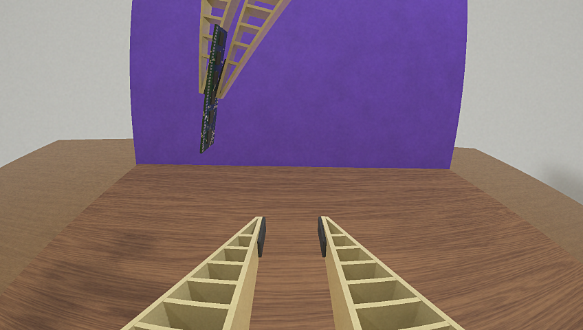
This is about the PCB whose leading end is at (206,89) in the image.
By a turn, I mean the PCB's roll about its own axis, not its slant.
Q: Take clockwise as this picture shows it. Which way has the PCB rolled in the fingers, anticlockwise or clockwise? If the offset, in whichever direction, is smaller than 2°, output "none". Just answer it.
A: Anticlockwise
